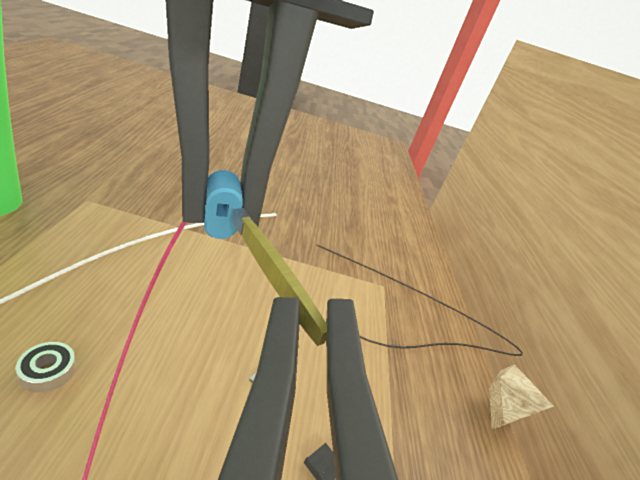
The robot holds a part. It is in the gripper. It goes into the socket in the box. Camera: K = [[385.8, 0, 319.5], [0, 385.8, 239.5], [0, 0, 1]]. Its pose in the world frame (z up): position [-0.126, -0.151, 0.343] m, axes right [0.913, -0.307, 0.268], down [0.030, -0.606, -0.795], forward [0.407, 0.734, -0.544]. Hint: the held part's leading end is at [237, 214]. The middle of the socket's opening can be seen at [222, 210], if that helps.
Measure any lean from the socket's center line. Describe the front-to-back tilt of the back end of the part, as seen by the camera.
Leaning away from the camera
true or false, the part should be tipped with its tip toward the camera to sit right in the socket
false
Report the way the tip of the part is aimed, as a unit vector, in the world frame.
[-0.28, 0.96, 0.05]
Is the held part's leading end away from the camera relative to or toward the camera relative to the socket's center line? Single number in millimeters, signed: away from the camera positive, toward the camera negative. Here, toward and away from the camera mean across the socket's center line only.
2.2
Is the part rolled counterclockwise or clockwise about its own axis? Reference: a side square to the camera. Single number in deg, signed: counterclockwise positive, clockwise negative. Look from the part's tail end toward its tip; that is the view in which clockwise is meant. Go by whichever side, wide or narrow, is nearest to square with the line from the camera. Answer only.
-34.6
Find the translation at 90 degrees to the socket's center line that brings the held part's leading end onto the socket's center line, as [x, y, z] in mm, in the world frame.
[-6.4, 0.4, 0.8]
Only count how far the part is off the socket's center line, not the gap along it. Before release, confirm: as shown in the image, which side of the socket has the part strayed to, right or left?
Right
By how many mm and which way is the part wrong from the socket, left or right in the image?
6.1 mm right
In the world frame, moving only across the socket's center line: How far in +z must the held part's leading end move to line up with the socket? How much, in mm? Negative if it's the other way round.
0.8
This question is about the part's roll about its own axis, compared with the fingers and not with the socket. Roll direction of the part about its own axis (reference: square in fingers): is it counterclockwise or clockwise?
clockwise
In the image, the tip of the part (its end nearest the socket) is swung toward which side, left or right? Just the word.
left
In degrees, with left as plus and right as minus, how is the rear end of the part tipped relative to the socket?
-19.7°
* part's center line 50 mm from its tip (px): [292, 293]
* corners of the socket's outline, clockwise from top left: [217, 203], [229, 204], [227, 216], [215, 216]
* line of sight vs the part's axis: 45.7°
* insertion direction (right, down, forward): [-0.23, -0.65, 0.72]
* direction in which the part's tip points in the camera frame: [-0.54, -0.63, 0.56]
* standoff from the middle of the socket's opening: 0.9 mm
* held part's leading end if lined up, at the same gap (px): [222, 211]
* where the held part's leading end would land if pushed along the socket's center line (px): [236, 213]
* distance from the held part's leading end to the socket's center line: 6.5 mm
